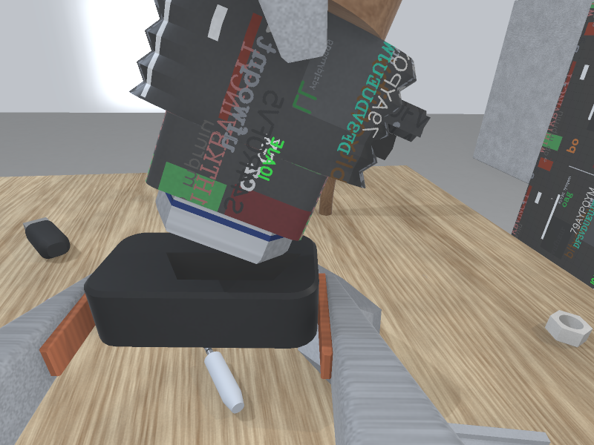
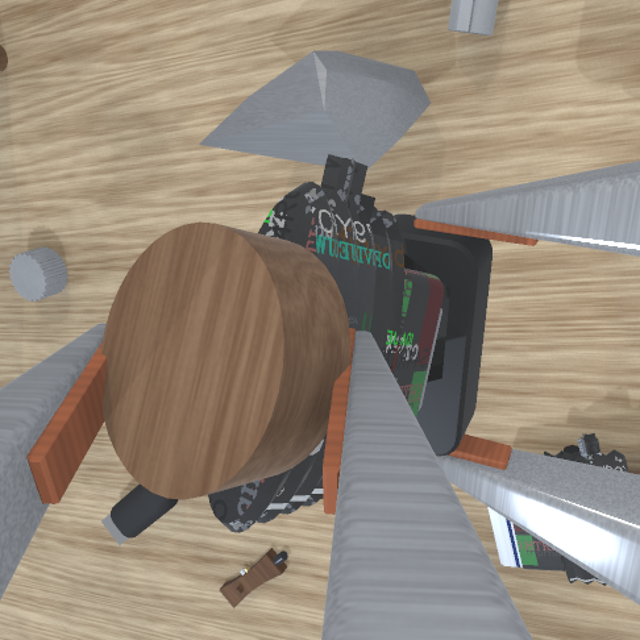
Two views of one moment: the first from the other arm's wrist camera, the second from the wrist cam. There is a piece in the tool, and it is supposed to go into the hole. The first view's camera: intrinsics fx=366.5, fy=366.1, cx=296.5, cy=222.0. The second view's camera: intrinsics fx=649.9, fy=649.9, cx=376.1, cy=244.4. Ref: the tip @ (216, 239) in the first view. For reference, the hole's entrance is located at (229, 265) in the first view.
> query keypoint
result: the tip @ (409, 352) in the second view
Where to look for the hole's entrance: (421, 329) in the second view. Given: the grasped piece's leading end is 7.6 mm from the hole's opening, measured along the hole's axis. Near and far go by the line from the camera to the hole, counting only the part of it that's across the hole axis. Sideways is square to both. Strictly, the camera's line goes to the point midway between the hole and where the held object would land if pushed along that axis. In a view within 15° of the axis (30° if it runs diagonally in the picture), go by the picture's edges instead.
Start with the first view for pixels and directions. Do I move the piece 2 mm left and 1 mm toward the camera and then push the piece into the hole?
Not yet. That move goes the wrong way. Tilt the piece's tail end 24° left and 4° toward the camera, pivoting on its tip. Move the piece 2 mm right and 1 mm toward the camera. Then guide it straight in.
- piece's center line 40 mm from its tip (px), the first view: (277, 75)
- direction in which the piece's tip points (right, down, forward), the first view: [-0.38, 0.88, 0.27]
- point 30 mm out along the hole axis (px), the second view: (372, 389)
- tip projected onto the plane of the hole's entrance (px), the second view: (420, 338)
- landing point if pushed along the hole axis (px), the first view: (219, 265)
